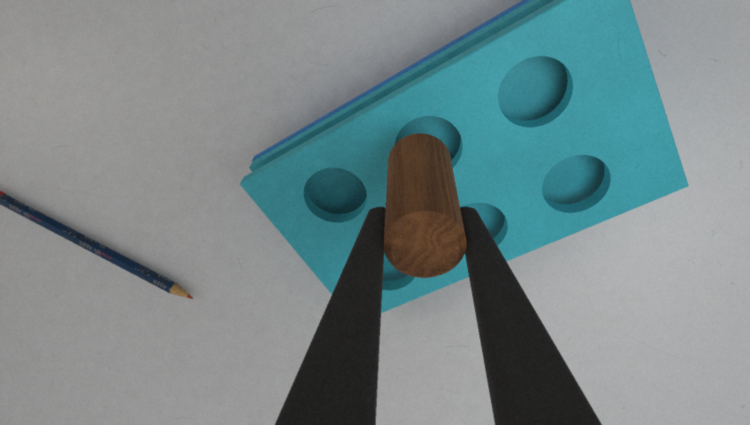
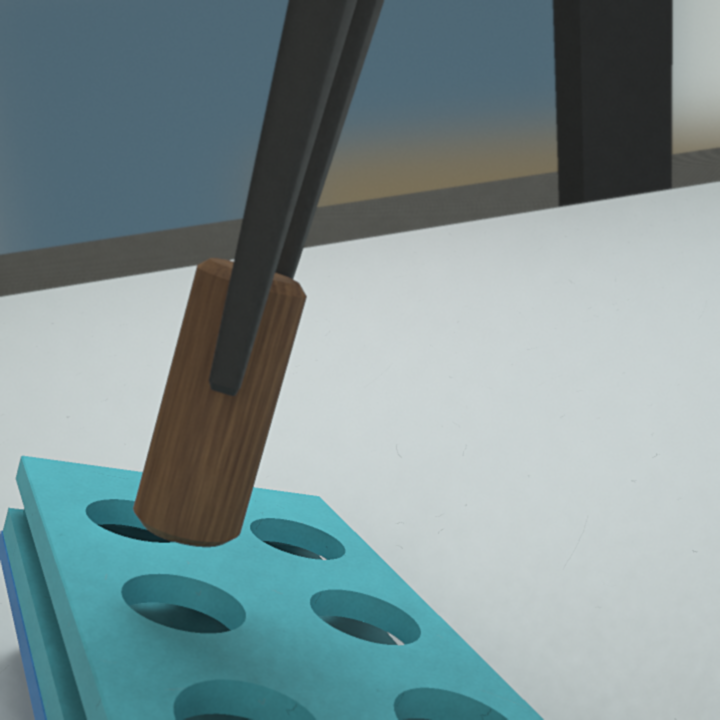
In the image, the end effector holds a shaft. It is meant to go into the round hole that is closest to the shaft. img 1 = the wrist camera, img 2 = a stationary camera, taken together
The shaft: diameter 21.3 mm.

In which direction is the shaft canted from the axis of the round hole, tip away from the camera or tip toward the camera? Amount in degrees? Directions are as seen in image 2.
0 deg

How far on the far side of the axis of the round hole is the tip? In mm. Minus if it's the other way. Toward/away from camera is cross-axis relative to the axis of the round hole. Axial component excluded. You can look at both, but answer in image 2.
-3.4

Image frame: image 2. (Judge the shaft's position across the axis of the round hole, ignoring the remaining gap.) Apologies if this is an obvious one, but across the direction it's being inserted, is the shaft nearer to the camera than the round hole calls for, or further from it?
nearer

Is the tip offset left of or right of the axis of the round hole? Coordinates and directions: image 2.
Left

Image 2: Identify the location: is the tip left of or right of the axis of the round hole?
Left
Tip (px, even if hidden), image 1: x=419, y=159
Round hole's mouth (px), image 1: x=428, y=148
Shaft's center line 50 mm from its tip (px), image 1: x=424, y=245
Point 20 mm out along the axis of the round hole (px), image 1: x=430, y=173
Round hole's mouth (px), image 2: x=184, y=602
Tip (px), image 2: x=185, y=528
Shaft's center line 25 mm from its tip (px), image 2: x=218, y=407
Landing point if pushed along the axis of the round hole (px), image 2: x=164, y=604
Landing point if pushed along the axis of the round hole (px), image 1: x=417, y=140

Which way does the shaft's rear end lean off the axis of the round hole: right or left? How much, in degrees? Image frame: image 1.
0 deg
